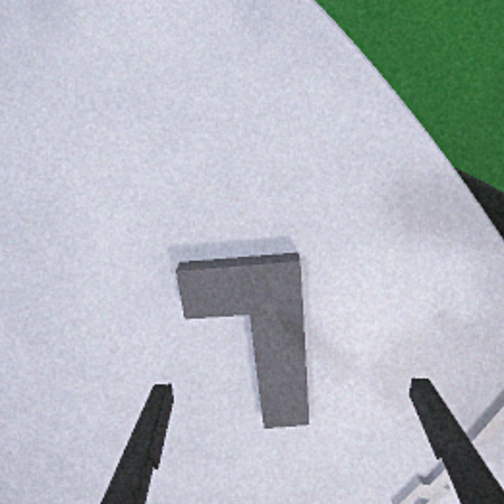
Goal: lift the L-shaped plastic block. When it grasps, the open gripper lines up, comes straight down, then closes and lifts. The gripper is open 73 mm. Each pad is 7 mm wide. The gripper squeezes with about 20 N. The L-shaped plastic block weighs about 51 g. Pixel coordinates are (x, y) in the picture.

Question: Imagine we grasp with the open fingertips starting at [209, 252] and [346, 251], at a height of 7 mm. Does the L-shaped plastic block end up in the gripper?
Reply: No
